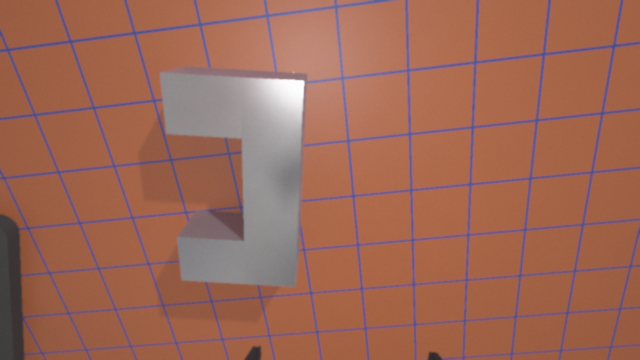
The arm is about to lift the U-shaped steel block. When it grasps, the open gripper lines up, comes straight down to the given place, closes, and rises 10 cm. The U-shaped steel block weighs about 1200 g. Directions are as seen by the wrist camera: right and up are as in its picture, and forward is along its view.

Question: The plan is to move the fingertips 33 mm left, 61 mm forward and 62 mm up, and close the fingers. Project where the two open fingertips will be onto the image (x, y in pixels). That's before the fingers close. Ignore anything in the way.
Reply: [217, 182] and [332, 186]

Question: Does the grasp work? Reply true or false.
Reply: true
